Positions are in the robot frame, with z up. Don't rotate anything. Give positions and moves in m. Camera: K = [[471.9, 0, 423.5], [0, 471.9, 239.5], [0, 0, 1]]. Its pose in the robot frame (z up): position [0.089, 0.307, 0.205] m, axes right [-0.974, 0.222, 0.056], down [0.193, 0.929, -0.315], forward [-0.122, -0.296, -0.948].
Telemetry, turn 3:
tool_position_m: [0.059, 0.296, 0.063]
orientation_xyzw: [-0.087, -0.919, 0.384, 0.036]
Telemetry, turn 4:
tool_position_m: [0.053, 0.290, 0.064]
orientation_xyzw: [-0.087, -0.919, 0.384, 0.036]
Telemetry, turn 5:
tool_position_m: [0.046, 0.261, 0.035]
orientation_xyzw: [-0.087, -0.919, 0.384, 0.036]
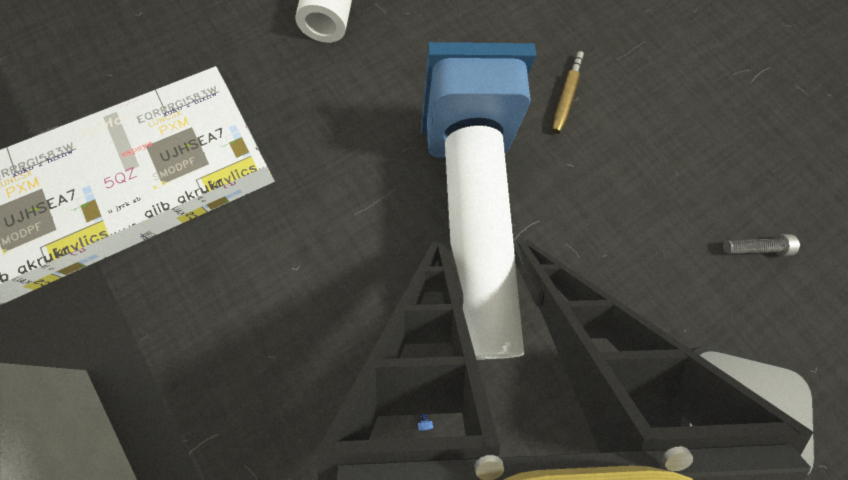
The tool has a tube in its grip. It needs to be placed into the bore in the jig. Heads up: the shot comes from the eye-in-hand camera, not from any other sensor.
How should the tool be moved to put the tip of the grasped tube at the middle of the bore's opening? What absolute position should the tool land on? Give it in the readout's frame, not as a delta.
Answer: [0.045, 0.258, 0.035]
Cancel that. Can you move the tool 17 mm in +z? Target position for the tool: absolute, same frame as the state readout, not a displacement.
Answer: [0.046, 0.261, 0.052]
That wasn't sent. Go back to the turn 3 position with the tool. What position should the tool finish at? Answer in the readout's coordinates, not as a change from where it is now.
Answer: [0.059, 0.296, 0.063]
